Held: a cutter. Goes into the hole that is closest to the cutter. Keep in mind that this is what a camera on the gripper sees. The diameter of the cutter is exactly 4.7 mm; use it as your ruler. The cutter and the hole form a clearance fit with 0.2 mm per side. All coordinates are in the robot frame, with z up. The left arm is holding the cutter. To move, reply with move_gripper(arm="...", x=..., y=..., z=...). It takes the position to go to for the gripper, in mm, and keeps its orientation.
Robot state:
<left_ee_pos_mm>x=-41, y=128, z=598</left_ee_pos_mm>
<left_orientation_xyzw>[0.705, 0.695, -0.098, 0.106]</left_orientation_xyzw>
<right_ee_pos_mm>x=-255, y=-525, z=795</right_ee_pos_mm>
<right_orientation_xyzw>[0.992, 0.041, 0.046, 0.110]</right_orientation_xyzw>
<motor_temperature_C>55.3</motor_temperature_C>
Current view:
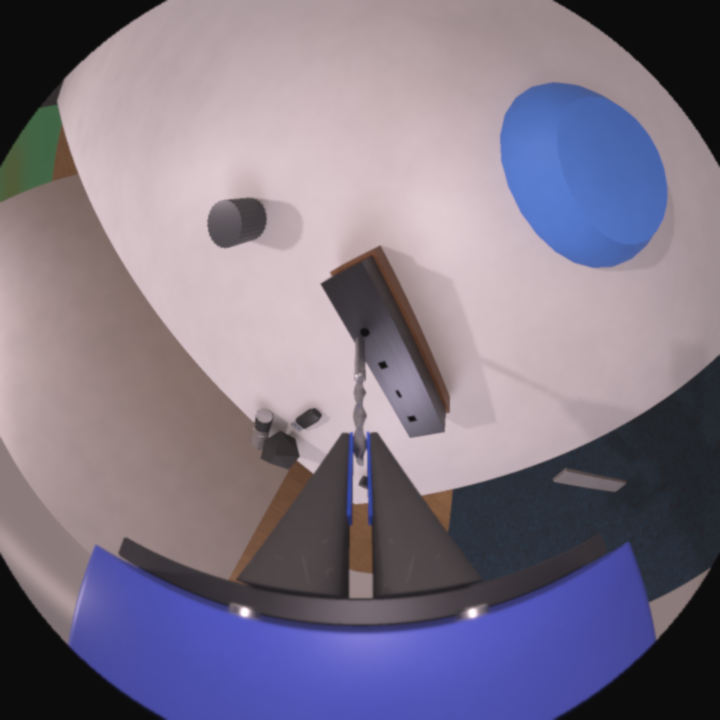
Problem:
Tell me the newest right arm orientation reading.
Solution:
[0.992, 0.041, 0.046, 0.110]

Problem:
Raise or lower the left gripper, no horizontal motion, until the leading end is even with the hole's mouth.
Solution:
move_gripper(arm="left", x=-41, y=128, z=596)
